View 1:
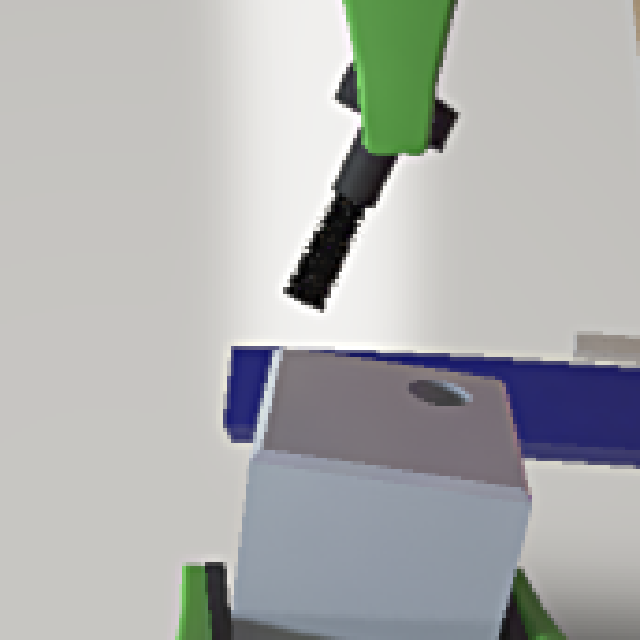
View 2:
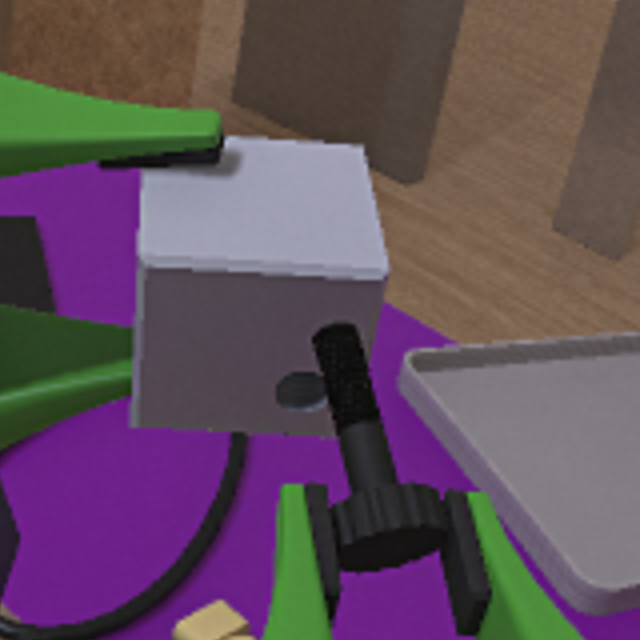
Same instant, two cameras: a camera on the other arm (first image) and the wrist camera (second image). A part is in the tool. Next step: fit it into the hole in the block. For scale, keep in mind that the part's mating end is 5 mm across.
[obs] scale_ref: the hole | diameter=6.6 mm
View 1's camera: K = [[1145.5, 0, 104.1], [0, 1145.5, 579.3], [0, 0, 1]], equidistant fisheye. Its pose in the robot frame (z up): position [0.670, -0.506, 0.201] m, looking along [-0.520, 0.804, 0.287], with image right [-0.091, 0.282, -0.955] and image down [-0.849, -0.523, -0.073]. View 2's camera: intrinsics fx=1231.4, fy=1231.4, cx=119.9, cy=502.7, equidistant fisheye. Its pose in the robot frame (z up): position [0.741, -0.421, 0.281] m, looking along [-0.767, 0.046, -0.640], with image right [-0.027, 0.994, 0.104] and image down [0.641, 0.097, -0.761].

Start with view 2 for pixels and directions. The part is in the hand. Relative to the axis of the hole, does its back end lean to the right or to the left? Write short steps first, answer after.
Leading end at (334, 333)
20 mm back along its center line: (380, 509)
If it were straight, that would be at (352, 472)
The difference has a component of 25.6 px to the right
At about 10.54 px/mm, that's 25.6 / 10.54 = 2.4 mm
Its back end leans asin(2.4 / 20) = 7° that way, so its leading end points to the left
Answer: Right
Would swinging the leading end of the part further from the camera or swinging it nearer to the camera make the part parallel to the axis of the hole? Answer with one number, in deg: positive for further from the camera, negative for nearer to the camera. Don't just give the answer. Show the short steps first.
If it were straight, the part would be seen about 40° from end-on
It's seen about 61° from end-on
Its back end leans 61 - 40 = 21° further from the camera, so its leading end points nearer to the camera
Answer: 21
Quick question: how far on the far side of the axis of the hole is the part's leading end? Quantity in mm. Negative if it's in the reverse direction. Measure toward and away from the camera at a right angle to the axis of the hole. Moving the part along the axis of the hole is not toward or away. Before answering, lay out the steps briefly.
View 2: leading end at (334, 333), hole at (302, 392)
View 1: leading end at (302, 301), hole at (438, 392)
Let g be the gap along the axis, d the offset away from view 2's camera, and s the offset to the right in view 2
s ≈ 4.2 mm
In view 2 it looks -5.8 mm out along the axis: 0.68 g + 0.74 d - 0.02 s = -5.8
In view 1 it looks -15.1 mm across the axis (right is positive): 0.94 d - 0.33 s = -15.1
Solving: g = 7.5 mm, d = -14.6 mm
Answer: -14.6
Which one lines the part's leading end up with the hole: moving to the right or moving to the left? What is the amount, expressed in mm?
Left, 4.2 mm
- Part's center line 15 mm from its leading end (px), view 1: (366, 169)
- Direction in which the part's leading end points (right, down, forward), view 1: [-0.39, 0.83, 0.40]
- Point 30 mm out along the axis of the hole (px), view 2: (320, 596)
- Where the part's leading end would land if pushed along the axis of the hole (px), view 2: (328, 289)
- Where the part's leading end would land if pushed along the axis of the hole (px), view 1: (295, 368)
